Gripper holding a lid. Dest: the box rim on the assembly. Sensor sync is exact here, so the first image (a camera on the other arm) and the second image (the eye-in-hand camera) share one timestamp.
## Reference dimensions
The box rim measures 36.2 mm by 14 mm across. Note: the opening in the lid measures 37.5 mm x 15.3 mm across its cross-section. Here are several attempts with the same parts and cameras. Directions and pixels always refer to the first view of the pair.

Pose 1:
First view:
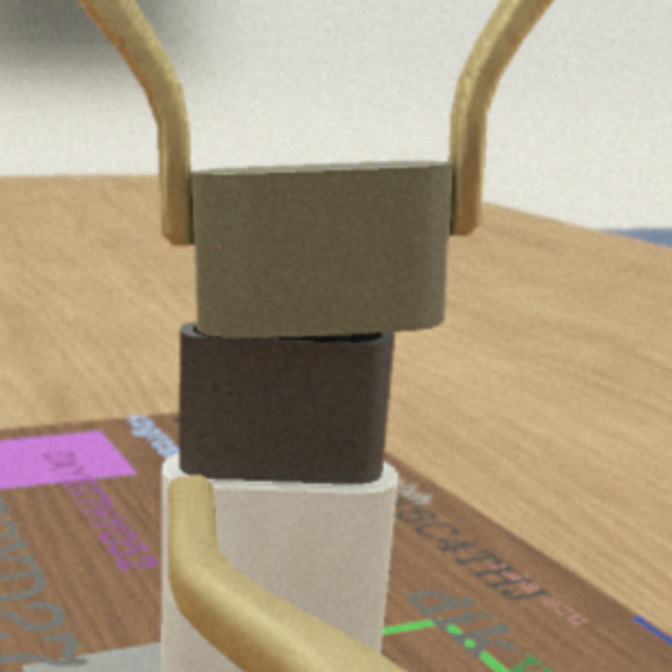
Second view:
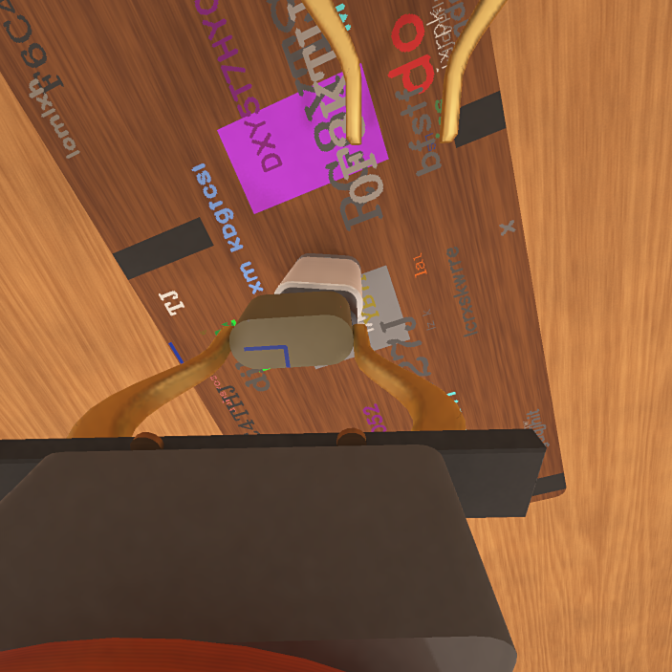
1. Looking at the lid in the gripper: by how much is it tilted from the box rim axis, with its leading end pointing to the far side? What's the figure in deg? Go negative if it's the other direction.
-2
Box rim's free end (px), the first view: (287, 331)
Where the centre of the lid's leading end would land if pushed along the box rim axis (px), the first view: (319, 337)
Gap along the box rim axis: 2.2 mm

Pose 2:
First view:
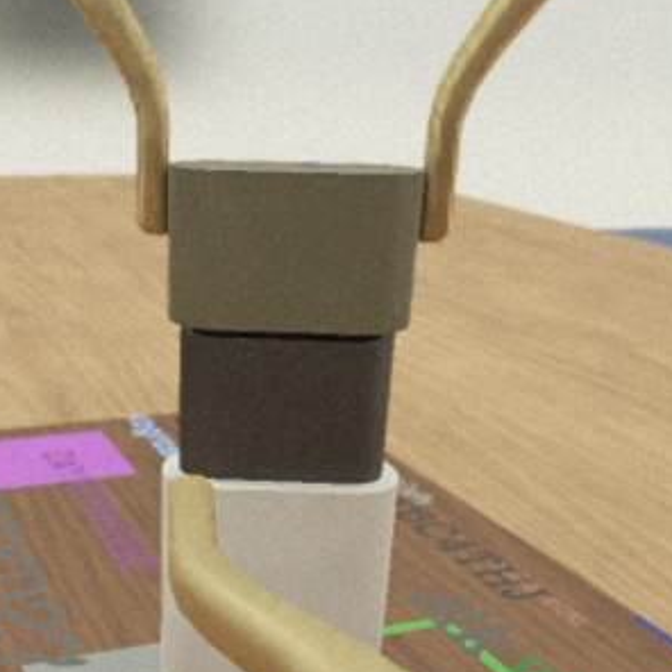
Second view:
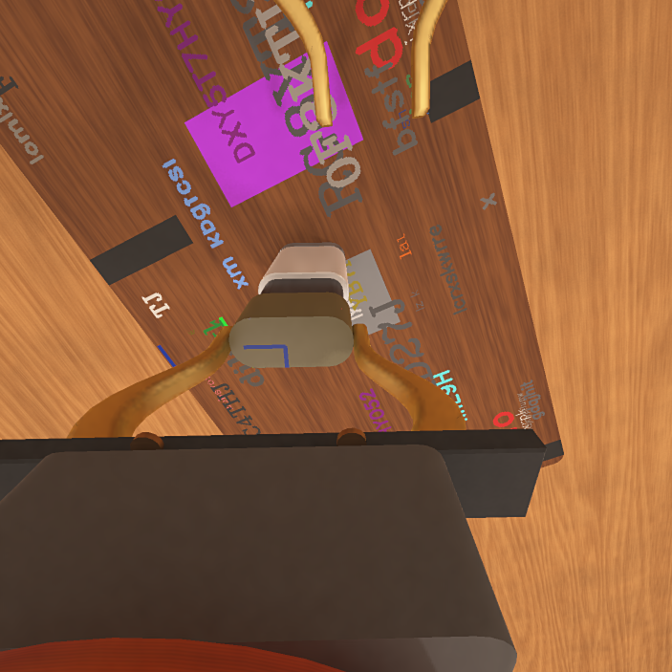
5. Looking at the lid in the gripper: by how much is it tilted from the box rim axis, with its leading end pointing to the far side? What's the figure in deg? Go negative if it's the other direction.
0
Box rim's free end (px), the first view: (287, 331)
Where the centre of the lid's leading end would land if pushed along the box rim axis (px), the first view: (287, 331)
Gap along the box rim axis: 1.9 mm

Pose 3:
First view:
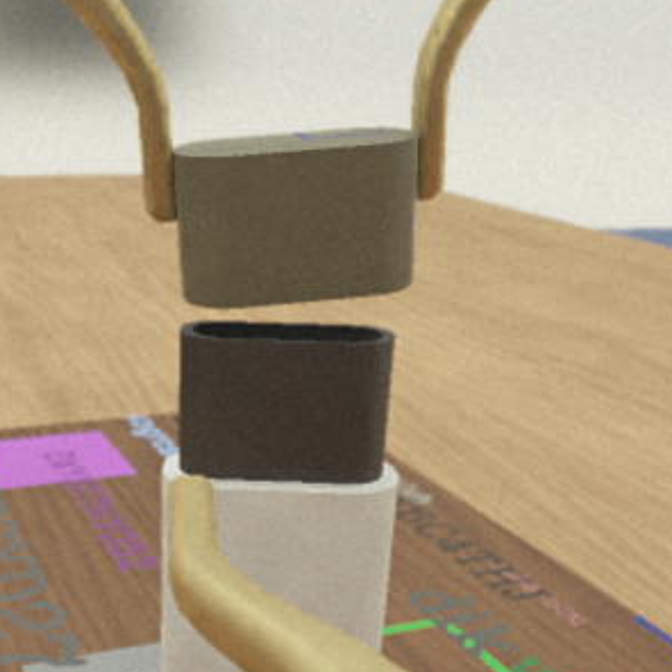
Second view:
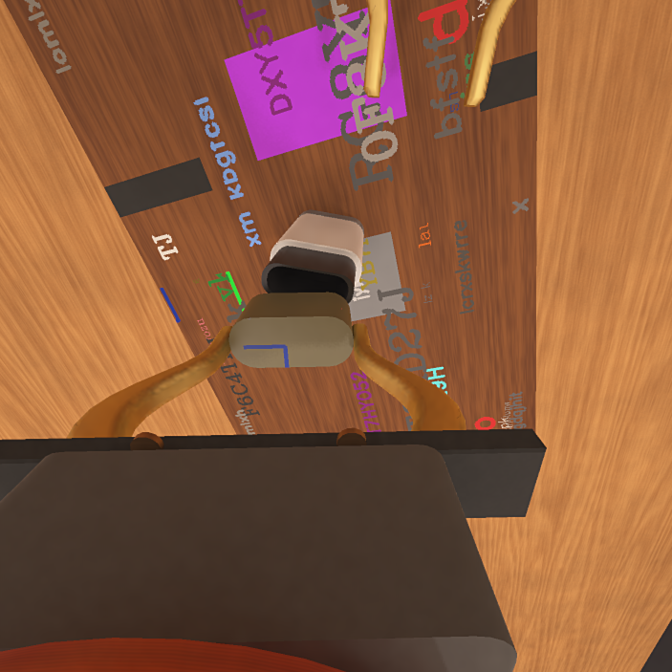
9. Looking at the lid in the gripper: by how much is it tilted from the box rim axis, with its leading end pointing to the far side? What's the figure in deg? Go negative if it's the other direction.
5
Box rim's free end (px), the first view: (287, 331)
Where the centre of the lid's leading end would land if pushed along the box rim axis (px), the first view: (295, 317)
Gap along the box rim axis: 5.3 mm
